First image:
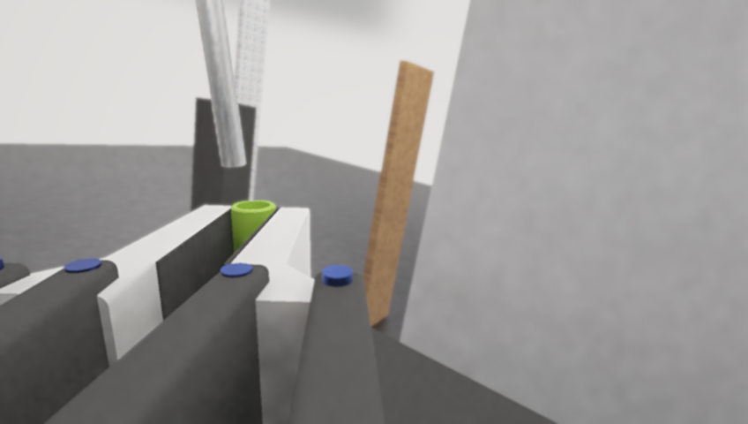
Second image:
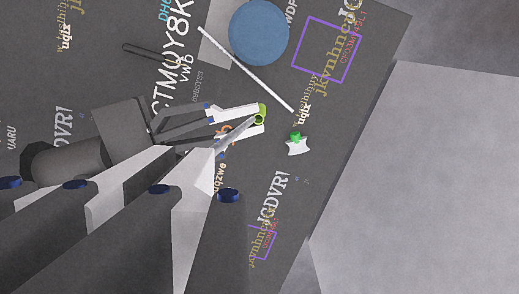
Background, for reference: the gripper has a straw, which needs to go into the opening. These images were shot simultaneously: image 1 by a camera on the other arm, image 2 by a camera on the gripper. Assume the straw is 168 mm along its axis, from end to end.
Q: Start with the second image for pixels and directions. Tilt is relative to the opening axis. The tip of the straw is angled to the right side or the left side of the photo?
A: It is angled to the right side.
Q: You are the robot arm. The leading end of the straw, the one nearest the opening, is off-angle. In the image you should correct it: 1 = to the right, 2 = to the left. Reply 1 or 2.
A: 2
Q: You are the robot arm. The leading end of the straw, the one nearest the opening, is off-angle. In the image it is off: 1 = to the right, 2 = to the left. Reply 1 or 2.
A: 1
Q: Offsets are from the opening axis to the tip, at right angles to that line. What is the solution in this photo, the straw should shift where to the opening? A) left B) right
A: B
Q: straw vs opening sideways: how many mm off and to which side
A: 4.9 mm, left
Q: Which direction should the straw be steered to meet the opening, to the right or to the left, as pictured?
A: It should be steered to the right.
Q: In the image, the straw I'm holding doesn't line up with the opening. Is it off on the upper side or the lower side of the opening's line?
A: upper
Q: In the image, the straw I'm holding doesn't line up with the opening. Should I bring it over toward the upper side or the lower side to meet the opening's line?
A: lower
